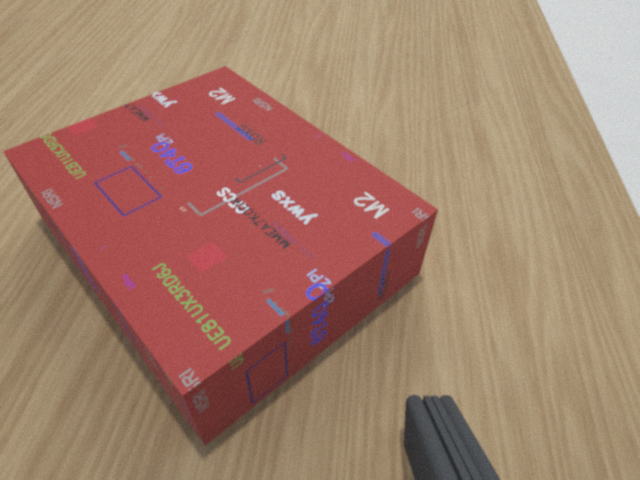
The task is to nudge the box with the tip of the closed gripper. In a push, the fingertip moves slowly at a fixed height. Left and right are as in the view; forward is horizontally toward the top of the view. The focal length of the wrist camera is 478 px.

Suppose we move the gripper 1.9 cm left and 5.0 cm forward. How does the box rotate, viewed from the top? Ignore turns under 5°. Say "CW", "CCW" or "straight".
CCW

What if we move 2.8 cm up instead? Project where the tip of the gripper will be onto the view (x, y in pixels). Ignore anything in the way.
[456, 367]

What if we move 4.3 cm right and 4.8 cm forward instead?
[542, 268]

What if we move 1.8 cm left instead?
[352, 422]

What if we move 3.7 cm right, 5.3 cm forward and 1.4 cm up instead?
[536, 224]
